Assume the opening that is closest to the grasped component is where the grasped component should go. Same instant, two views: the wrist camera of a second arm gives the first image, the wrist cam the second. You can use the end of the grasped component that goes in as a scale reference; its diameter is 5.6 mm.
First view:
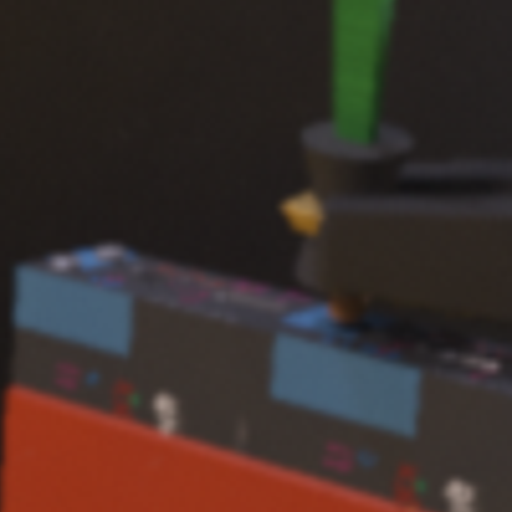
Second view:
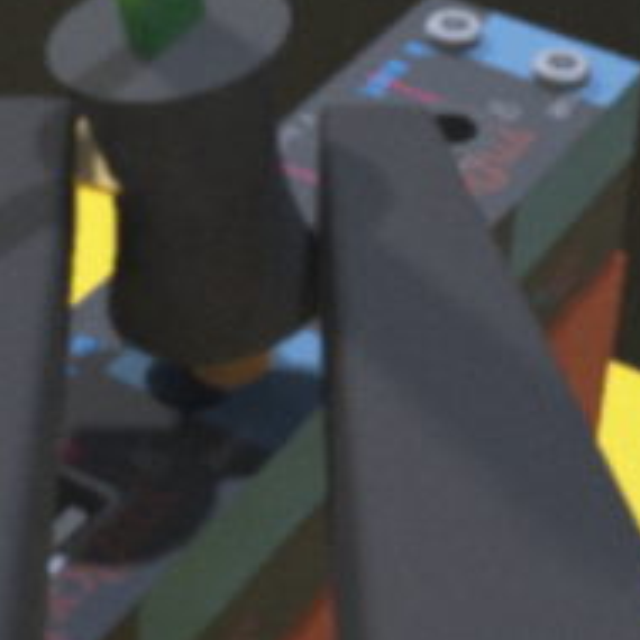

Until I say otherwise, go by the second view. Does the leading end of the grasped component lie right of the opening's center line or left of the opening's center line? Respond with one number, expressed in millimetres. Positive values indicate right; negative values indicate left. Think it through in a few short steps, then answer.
Tip at (233,361), opening at (189,380)
Gap along the axis ≈ 1.1 mm
Pushed straight in, it lands at (232,373)
Its miss has a component of 43.1 px right
Scale that way ≈ 14.26 px/mm
Offset = 43.1 / 14.26 = 3.0 mm
Answer: 3.0
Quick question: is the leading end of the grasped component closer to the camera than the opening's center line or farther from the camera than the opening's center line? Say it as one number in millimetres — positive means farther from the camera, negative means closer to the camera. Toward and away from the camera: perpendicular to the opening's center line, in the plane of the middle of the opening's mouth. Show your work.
The second view: tip at (233,361), opening at (189,380)
The first view: tip at (347,314), opening at (353,326)
Let g be the gap along the axis, d the offset away from the second view's camera, and s the offset to the right in the second view
s ≈ 3.0 mm
In the second view it looks 1.4 mm out along the axis: 0.75 g + 0.66 d - 0.01 s = 1.4
In the first view it looks -1.0 mm across the axis (right is positive): -1.0 d - 0.02 s = -1.0
Solving: g = 1.1 mm, d = 0.9 mm
Answer: 0.9
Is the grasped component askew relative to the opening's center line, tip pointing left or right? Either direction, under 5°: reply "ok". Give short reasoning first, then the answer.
Tip at (233,361)
20 mm back along its center line: (186,126)
If it were straight, that would be at (240,128)
The difference has a component of 53.4 px left
At about 15.25 px/mm, that's 53.4 / 15.25 = 3.5 mm
Its rear end leans asin(3.5 / 20) = 10° that way, so its tip points right
Answer: right
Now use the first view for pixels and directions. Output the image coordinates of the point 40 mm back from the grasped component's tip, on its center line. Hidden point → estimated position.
(361,53)
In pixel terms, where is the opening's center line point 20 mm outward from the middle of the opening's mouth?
(363,192)
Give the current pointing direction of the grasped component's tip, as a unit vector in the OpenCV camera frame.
[-0.04, 0.95, 0.32]
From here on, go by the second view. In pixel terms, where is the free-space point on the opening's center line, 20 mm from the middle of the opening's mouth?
(193,148)
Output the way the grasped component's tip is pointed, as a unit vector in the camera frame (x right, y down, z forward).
[0.17, 0.86, 0.49]
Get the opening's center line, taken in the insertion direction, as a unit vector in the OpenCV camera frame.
[0.00, 0.85, 0.52]
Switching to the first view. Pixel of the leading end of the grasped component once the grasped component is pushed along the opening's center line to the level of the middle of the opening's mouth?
(346,321)
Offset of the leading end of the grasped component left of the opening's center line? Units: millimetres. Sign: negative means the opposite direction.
1.0
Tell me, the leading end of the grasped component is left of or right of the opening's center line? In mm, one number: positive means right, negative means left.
-1.0
